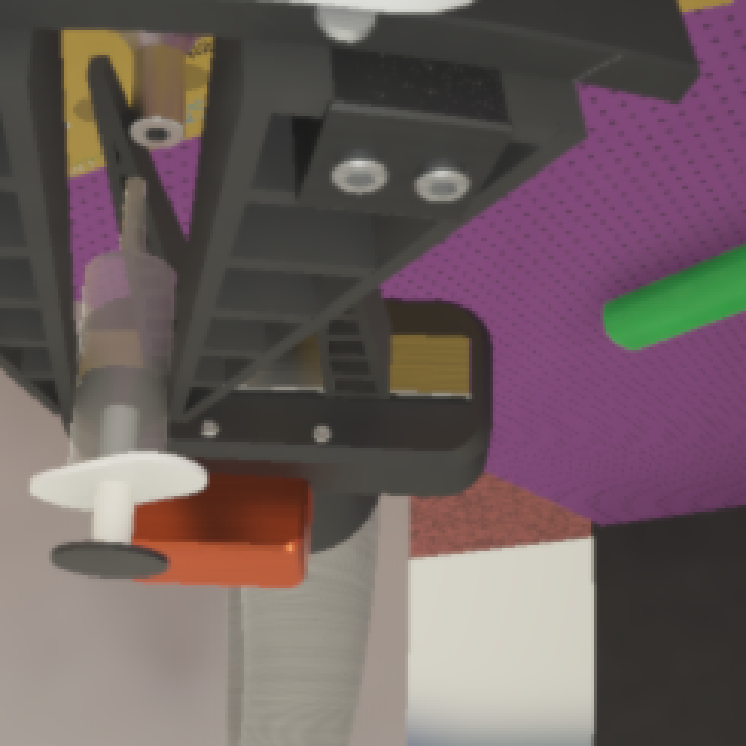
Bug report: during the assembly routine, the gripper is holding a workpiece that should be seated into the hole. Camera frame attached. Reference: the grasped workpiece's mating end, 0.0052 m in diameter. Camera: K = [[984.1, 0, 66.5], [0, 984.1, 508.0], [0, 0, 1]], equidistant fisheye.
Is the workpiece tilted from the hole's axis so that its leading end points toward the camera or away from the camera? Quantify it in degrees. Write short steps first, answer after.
If it were straight, the workpiece would be seen about 59° from end-on
It's seen about 54° from end-on
Its back end leans 59 - 54 = 5° toward the camera, so its leading end points away from the camera
=> 5° away

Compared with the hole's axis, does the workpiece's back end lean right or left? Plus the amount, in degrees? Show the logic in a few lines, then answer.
Leading end at (136,182)
50 mm back along its center line: (122,392)
If it were straight, that would be at (126,400)
The difference has a component of 4.5 px left
At about 5.13 px/mm, that's 4.5 / 5.13 = 0.9 mm
Its back end leans asin(0.9 / 50) = 1° that way, so its leading end points right
=> 1° left
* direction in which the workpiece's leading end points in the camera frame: [0.08, -0.95, 0.29]
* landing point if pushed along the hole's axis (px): (137,136)
